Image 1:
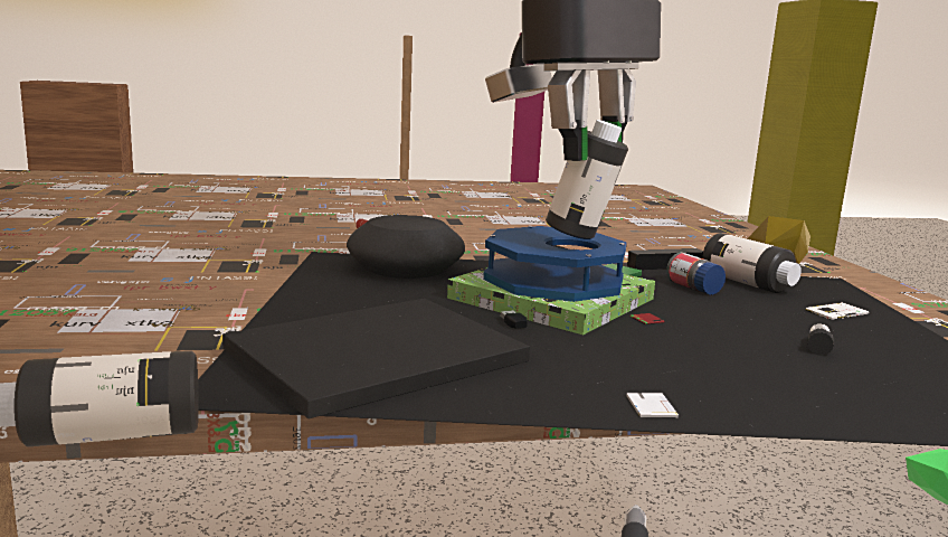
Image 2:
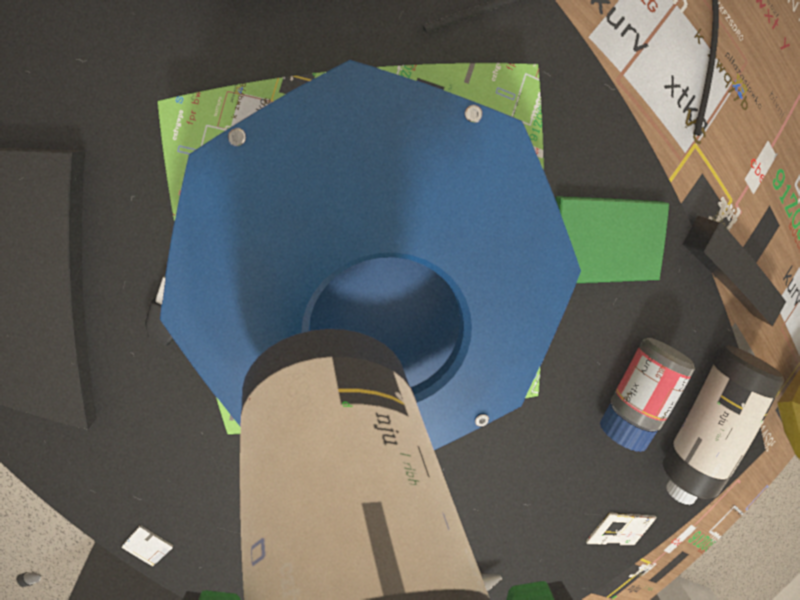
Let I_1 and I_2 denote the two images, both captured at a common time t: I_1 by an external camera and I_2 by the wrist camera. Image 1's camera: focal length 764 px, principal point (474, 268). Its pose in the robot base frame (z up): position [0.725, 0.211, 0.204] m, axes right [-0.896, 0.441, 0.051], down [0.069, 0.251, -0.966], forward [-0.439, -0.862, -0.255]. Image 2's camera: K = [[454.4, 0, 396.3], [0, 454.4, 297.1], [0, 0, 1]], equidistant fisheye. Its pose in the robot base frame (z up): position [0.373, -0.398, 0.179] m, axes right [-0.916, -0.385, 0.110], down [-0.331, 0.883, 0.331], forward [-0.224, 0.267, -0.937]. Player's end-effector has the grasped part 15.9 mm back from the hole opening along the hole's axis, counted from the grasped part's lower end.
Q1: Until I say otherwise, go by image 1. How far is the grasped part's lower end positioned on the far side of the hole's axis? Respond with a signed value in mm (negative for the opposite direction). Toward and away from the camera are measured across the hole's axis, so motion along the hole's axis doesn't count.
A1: -20.6

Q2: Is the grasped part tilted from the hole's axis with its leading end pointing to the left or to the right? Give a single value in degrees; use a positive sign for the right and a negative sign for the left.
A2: -15.4

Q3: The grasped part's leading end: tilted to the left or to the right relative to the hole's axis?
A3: Left

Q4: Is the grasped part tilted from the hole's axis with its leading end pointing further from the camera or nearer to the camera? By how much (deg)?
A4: Further, 1.5 degrees
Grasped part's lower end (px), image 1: (569, 229)
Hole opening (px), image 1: (572, 242)
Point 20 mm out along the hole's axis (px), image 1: (574, 221)
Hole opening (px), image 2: (388, 336)
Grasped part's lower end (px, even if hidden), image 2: (324, 390)
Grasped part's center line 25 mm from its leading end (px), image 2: (336, 462)
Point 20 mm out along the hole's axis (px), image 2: (395, 368)
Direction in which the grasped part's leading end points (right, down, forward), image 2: [-0.23, -0.54, 0.81]
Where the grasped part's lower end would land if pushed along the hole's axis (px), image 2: (325, 363)
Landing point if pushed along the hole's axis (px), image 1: (567, 247)

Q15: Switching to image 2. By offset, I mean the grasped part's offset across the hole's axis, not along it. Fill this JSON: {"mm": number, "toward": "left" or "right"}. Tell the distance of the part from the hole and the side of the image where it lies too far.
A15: {"mm": 19.4, "toward": "left"}

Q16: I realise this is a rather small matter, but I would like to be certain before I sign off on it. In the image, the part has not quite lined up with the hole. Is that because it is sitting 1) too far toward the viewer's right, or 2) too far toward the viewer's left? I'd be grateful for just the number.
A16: 2

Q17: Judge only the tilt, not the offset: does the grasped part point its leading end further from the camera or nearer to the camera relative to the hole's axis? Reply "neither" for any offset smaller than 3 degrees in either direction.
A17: Nearer
